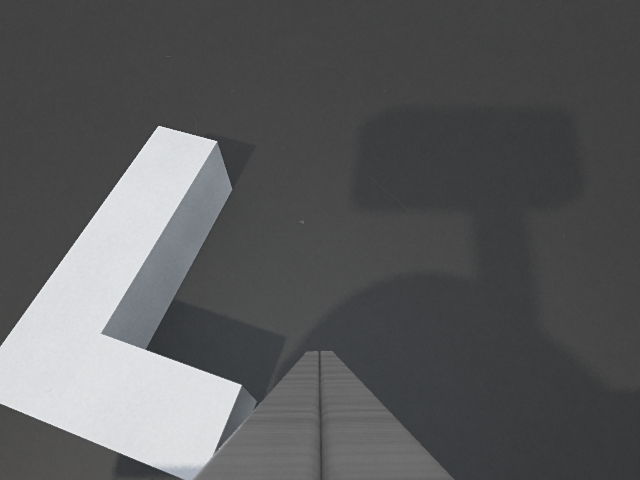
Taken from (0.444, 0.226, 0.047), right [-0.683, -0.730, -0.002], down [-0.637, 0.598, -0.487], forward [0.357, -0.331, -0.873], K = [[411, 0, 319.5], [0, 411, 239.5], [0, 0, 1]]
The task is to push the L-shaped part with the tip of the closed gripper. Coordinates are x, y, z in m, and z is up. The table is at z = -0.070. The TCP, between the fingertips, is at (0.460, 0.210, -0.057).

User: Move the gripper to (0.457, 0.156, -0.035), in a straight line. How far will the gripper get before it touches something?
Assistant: All the way
